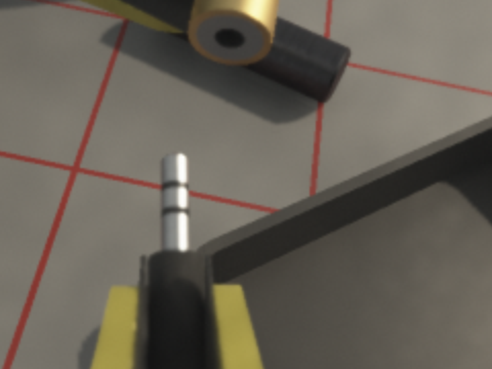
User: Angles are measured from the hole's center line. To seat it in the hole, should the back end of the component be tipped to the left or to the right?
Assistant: left

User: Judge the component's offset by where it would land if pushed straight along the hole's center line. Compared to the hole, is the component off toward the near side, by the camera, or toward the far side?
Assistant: Toward the far side, 3 mm.

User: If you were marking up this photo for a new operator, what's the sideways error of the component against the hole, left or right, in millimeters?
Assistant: Left, 4 mm

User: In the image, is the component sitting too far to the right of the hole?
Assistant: No
